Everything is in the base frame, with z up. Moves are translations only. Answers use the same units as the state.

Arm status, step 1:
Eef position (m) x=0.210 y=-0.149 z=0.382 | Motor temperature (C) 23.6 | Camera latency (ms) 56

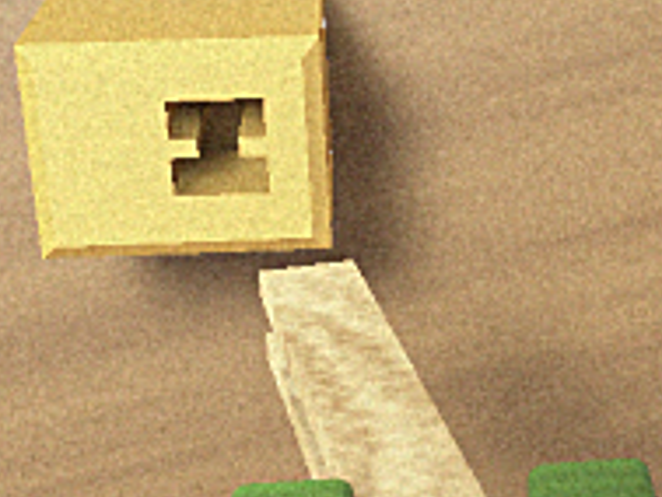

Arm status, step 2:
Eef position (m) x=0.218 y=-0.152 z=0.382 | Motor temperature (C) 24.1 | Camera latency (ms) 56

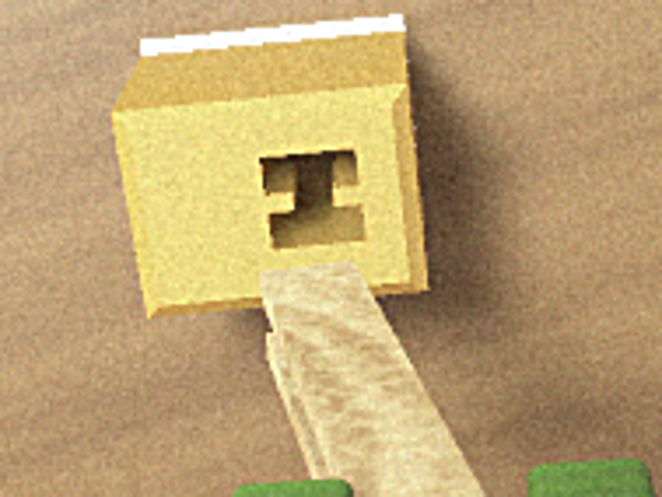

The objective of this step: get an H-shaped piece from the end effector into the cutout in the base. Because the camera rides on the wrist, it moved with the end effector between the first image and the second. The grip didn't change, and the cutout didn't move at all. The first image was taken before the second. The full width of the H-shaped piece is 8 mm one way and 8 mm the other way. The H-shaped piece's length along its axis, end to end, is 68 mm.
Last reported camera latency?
56 ms
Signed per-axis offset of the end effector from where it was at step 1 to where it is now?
x=0.008 y=-0.003 z=0.000
